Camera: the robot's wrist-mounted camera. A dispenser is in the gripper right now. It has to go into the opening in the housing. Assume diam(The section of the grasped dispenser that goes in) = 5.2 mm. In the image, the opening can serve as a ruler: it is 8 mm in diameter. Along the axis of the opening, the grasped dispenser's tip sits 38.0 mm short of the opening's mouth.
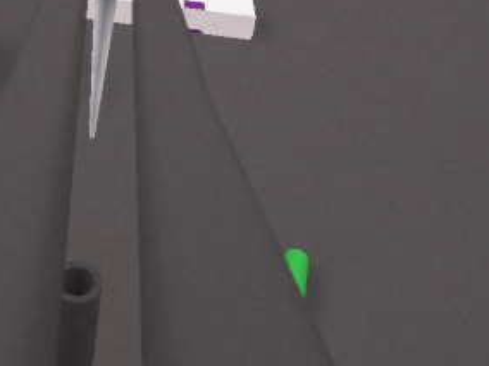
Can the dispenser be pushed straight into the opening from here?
Yes. It's lined up and straight, so slide it straight in.
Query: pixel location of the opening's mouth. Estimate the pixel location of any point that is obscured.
[76, 281]
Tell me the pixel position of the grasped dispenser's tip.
[91, 136]
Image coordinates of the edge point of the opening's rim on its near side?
[75, 295]
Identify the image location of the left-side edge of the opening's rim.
[59, 279]
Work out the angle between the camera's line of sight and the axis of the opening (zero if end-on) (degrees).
45 degrees
